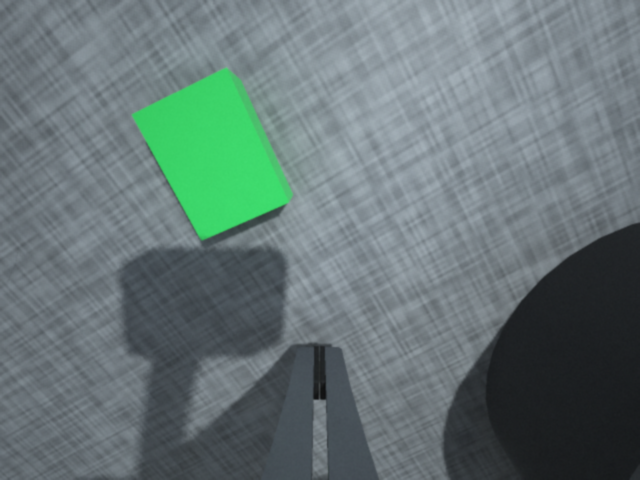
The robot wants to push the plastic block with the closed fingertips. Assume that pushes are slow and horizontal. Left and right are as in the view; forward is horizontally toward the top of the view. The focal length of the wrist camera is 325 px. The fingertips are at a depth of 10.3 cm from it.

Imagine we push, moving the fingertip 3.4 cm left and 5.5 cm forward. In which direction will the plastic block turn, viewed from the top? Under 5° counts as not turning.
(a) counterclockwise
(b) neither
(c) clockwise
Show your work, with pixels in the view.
The push goes from [319, 353] to [194, 178].
In the view, it goes mostly up.
The center of mass is at [221, 159].
The push's line passes left of the center of mass.
Pushing up, left of the center of mass, turns it clockwise.
Answer: c

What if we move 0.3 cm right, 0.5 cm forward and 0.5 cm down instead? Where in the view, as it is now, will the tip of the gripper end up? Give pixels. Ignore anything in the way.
[328, 330]

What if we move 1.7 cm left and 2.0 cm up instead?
[251, 400]
